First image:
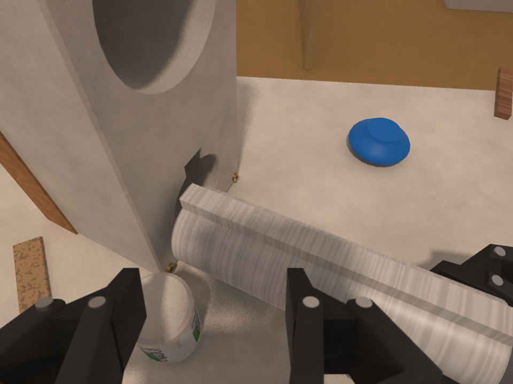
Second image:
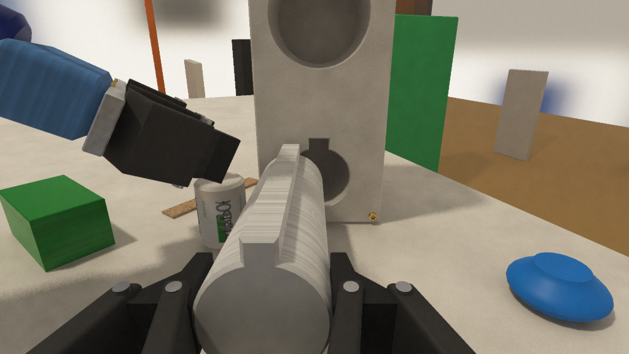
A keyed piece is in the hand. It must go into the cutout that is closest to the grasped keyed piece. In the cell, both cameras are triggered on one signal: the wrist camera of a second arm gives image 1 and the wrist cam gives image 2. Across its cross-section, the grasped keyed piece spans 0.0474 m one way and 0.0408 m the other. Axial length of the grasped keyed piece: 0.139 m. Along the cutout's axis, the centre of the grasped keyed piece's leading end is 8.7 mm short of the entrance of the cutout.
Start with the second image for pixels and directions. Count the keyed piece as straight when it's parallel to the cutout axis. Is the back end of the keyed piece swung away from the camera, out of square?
No
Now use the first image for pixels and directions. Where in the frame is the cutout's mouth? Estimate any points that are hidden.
(198, 191)
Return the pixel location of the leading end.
(194, 222)
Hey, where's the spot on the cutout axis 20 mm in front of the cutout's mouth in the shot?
(230, 206)
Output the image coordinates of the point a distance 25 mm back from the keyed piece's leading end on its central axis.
(236, 240)
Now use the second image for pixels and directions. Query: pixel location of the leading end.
(292, 183)
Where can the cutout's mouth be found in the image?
(318, 178)
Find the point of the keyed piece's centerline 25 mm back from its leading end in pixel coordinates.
(289, 195)
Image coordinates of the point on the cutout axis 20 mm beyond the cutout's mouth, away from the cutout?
(319, 190)
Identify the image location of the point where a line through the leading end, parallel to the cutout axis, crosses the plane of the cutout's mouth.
(292, 178)
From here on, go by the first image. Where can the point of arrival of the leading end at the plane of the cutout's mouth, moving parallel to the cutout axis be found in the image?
(180, 215)
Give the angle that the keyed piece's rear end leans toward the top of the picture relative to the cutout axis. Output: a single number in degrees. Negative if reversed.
2
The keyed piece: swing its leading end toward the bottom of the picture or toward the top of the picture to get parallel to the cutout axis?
up
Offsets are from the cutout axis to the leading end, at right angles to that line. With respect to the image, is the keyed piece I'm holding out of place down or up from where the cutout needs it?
down
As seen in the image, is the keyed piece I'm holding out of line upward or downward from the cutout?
downward
